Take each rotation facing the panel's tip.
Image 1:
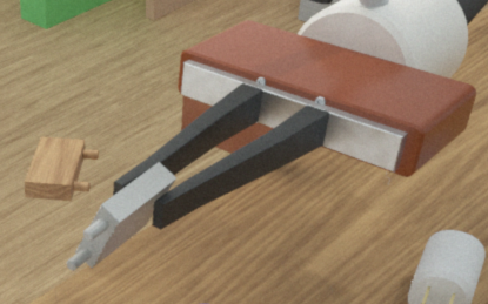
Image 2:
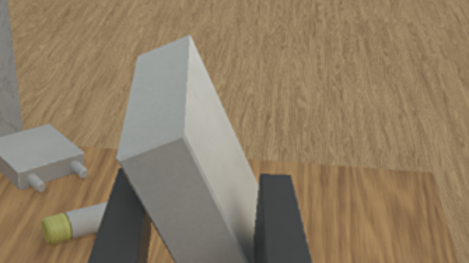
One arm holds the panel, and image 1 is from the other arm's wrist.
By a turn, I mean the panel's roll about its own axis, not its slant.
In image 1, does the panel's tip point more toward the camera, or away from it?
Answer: Toward
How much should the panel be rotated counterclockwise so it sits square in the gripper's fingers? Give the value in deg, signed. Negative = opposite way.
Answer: 25
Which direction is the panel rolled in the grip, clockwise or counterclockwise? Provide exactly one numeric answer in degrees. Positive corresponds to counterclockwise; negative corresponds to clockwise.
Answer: -25
